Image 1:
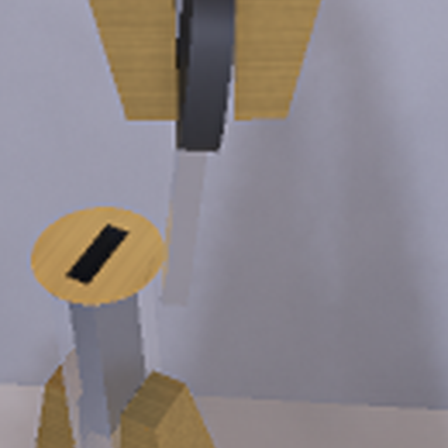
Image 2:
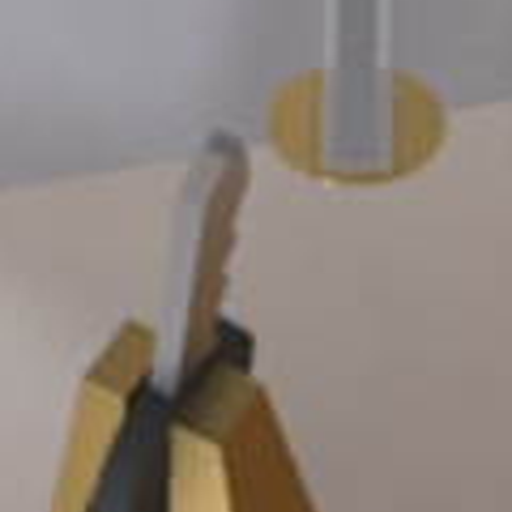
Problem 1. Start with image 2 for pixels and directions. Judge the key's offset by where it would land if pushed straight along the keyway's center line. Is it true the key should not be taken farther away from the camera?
No
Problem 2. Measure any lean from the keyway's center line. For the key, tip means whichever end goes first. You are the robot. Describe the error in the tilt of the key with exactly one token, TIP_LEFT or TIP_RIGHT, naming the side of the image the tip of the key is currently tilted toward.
TIP_RIGHT
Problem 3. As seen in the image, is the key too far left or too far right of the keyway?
Too far left
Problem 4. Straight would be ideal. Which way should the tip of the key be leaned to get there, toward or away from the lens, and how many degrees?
Away from the lens, 2°
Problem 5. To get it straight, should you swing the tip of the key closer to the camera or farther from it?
farther
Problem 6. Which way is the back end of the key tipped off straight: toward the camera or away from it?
The back end is tipped away from the camera.
